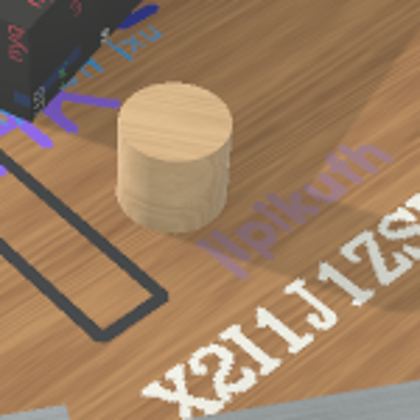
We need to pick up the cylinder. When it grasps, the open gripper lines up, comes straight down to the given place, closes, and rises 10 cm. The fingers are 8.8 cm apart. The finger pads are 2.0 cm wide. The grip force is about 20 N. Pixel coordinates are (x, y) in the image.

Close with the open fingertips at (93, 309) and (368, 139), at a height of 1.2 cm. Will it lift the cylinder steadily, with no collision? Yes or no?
No
